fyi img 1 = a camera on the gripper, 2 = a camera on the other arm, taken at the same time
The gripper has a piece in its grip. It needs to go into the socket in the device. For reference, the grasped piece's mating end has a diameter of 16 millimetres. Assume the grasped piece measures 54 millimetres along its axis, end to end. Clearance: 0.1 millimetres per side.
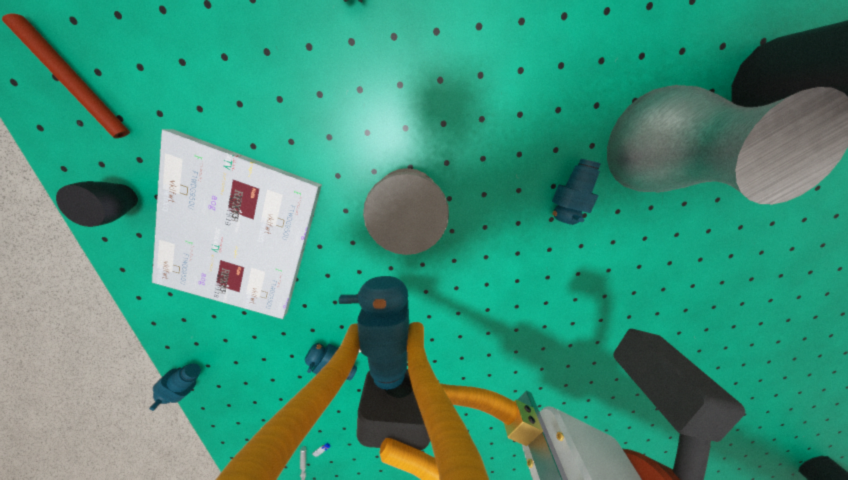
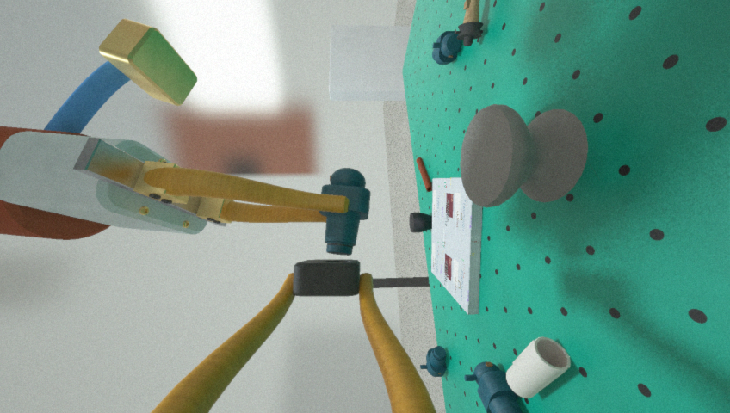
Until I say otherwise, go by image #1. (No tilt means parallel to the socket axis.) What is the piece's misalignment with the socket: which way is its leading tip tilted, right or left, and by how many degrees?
Right, 8 degrees
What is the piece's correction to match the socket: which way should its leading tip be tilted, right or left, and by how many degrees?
Left, 8 degrees
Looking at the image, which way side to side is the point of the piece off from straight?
Right
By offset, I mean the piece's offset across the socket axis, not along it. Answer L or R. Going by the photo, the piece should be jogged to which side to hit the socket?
R
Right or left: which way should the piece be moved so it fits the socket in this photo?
right
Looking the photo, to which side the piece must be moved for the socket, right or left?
Right
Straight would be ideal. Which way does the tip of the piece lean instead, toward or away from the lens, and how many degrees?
Toward the lens, 6°
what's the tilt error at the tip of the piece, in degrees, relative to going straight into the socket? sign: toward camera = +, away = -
+6°
